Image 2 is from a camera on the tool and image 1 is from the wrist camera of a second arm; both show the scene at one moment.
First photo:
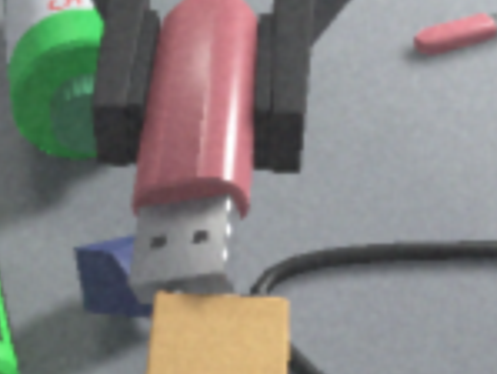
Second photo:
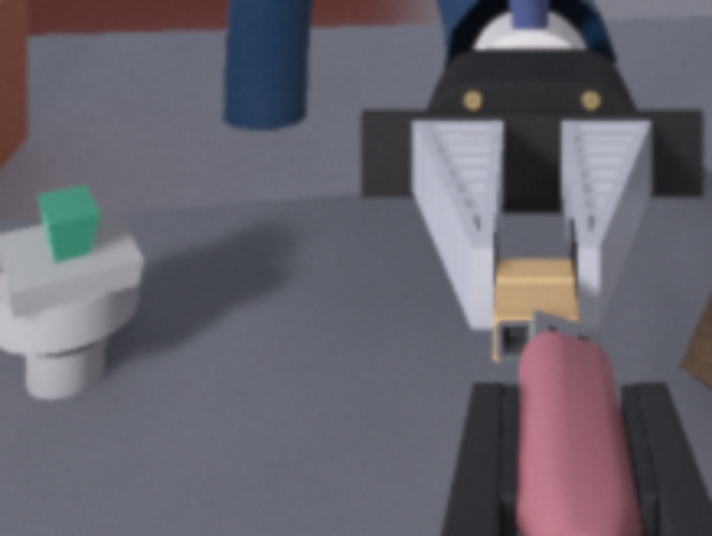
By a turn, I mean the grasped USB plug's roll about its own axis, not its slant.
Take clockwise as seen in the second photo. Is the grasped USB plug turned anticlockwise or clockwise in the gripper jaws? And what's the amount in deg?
clockwise, 17 degrees
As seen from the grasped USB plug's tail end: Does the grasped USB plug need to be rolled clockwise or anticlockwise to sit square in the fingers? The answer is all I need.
anticlockwise
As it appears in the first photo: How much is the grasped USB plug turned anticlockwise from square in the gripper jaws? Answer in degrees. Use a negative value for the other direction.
17
